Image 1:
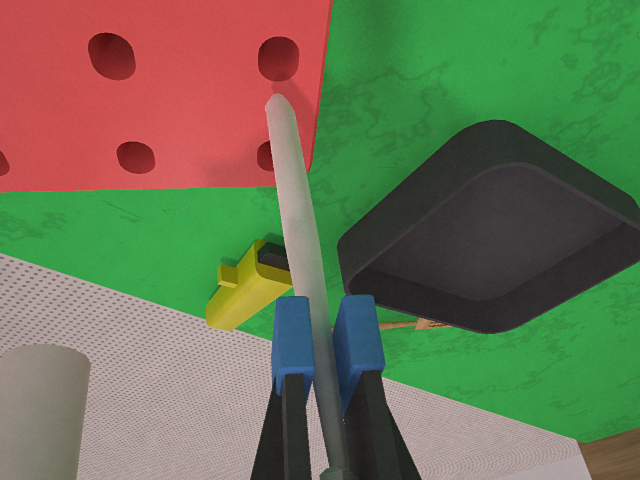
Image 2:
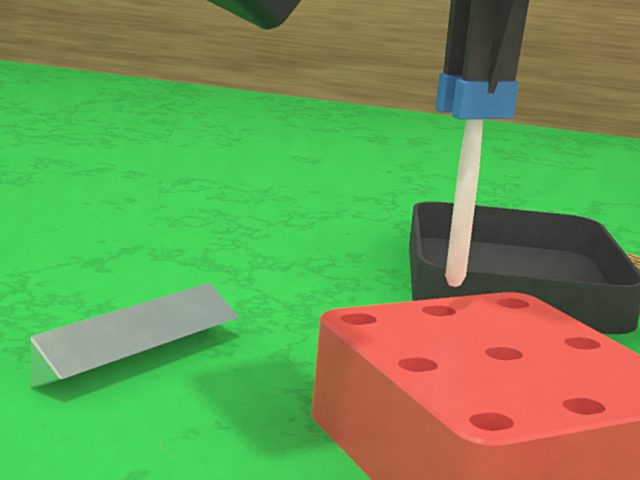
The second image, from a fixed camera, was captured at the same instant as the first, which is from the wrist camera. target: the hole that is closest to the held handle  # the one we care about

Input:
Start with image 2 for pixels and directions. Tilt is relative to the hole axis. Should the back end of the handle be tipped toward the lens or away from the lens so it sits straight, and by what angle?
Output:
Toward the lens, 2°
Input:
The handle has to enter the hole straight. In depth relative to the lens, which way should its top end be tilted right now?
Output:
Toward the lens
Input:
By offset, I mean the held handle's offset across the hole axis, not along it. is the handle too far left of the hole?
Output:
no
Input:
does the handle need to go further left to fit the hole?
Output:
yes
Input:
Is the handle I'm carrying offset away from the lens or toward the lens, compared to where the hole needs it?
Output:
It's offset away from the lens.
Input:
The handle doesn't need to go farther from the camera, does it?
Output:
No, it doesn't.
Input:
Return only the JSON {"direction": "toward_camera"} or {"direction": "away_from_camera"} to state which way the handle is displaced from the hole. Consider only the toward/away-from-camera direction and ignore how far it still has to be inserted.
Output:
{"direction": "away_from_camera"}
